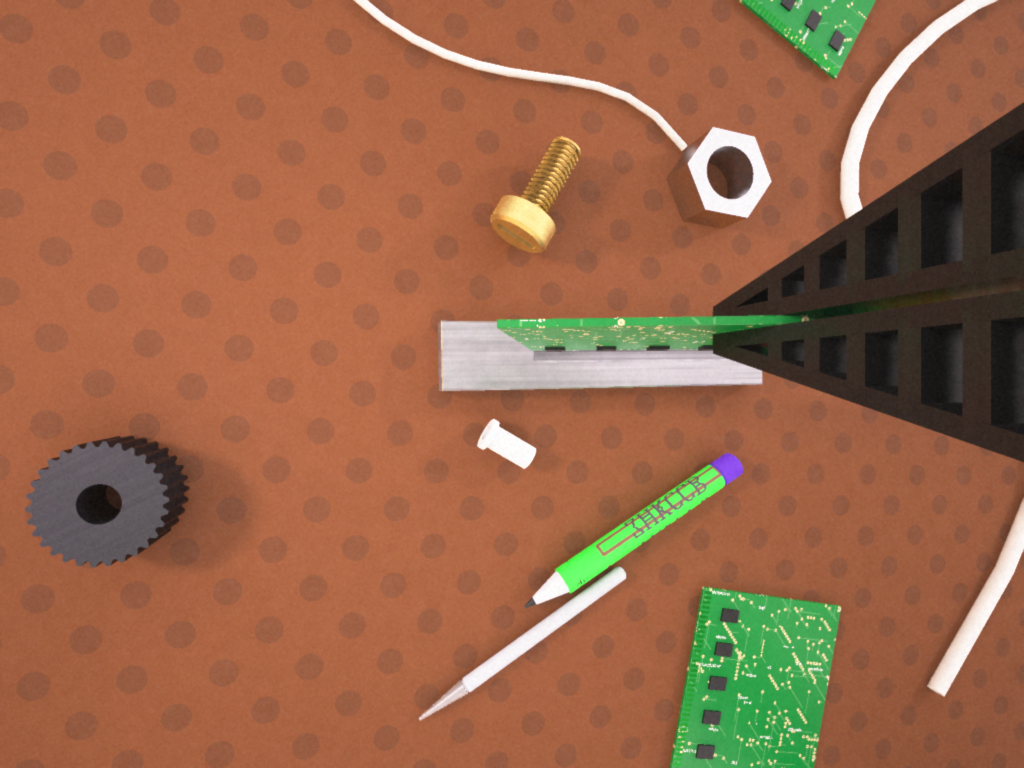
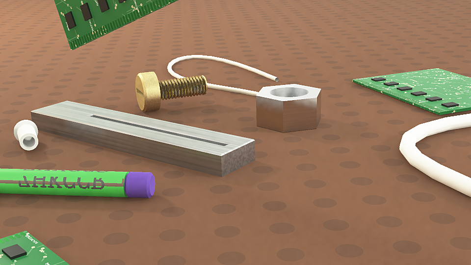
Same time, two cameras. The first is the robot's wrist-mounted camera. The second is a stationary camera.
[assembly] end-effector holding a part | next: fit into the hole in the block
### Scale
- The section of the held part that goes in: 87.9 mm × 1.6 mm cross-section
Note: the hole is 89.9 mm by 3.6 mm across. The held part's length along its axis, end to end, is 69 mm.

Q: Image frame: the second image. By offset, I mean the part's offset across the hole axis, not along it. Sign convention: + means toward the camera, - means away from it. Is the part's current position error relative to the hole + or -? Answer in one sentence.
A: The error is -.

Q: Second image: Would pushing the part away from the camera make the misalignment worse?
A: Yes

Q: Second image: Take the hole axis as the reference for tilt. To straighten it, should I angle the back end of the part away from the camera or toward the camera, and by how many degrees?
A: Toward the camera, 16 degrees

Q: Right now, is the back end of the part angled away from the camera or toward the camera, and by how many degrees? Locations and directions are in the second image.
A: Away from the camera, 16 degrees

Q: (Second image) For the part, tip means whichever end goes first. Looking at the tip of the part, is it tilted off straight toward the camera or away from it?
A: Toward

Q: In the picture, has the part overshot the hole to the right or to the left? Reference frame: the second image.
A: It has overshot to the left.

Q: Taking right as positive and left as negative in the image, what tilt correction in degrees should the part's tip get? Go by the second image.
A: -14°

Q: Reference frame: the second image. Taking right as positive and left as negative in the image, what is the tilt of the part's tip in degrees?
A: 14°

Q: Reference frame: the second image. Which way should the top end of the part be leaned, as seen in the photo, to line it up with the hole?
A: Right
